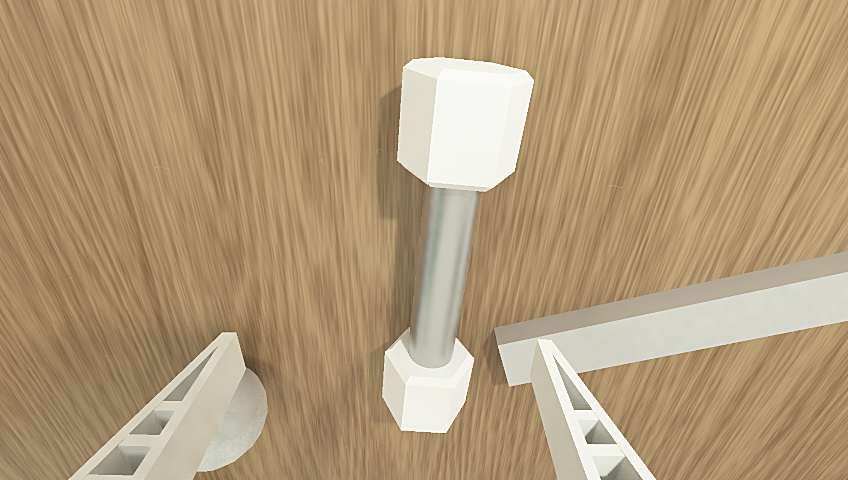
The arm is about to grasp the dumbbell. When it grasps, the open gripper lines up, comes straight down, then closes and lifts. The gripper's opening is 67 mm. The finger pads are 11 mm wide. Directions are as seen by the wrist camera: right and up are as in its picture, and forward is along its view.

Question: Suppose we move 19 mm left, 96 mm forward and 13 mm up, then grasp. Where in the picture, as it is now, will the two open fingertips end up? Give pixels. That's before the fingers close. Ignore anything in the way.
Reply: (294, 267) and (437, 270)

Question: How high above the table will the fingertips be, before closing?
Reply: 21 mm

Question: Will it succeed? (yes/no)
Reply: no
